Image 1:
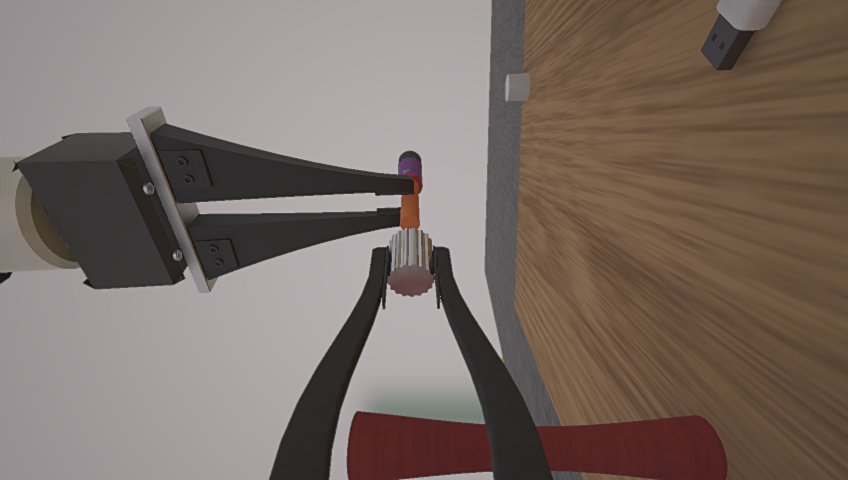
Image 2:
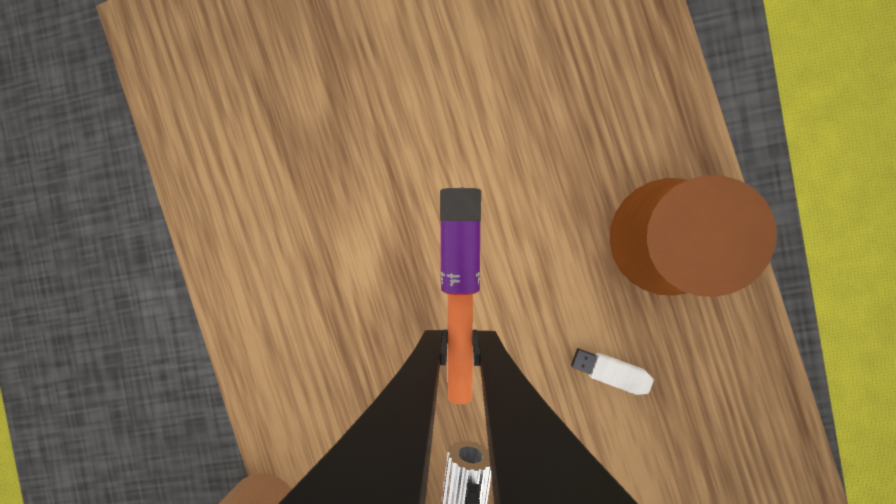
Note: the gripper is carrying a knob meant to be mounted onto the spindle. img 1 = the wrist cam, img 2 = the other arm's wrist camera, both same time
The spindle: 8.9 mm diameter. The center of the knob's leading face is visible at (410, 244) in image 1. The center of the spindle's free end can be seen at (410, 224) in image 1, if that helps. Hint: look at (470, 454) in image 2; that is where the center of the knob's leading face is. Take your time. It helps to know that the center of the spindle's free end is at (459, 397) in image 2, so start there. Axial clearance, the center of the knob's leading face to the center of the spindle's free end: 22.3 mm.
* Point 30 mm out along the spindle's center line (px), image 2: (459, 474)

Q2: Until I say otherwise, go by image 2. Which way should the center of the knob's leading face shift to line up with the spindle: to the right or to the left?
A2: Left

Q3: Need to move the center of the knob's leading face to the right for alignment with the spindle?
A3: No
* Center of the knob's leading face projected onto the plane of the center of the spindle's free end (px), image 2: (470, 397)
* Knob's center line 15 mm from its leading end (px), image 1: (410, 271)
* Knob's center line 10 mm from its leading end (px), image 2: (467, 479)
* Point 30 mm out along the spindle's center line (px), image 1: (410, 264)

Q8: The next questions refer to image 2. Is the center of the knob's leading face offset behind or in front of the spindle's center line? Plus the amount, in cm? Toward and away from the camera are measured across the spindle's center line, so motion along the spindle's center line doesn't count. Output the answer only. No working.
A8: Behind, 0.04 cm
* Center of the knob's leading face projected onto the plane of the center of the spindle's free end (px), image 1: (410, 216)

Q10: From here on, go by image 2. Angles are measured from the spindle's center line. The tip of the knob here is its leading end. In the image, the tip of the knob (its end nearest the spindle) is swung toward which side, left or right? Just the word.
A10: right

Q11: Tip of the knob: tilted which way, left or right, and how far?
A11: 7.2° to the right
